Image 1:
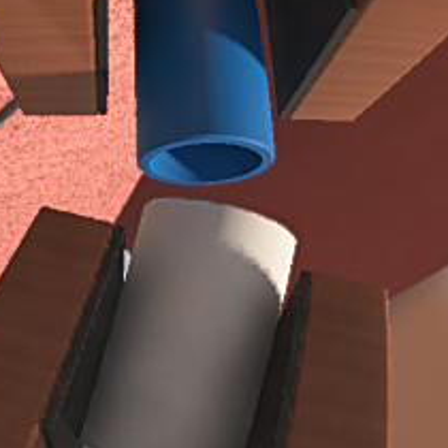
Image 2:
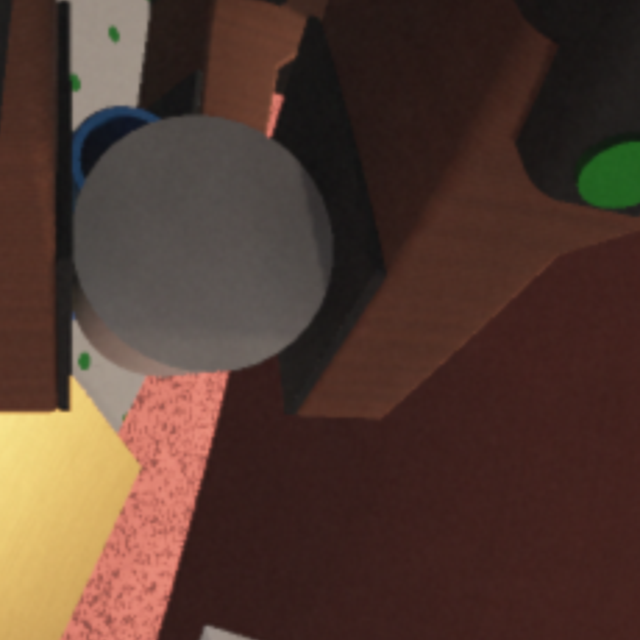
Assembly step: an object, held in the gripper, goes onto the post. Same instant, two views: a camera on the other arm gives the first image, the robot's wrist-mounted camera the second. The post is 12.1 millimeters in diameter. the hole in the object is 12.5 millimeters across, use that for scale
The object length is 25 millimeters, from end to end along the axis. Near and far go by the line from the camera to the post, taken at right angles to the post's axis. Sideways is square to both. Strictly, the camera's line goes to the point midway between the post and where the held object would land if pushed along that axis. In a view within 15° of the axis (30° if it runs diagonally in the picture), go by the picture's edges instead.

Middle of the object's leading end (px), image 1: (220, 224)
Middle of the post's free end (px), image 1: (205, 164)
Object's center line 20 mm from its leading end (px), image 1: (171, 411)
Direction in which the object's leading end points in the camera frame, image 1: [0.27, -0.94, 0.22]
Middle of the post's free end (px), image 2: (129, 163)
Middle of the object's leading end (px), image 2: (158, 288)
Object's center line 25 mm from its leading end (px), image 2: (205, 240)
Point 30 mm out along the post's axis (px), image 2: (296, 47)
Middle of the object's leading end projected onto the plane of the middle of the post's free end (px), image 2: (149, 291)
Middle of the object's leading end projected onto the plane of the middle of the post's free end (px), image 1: (218, 203)
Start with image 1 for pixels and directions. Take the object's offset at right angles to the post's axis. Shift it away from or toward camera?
Toward
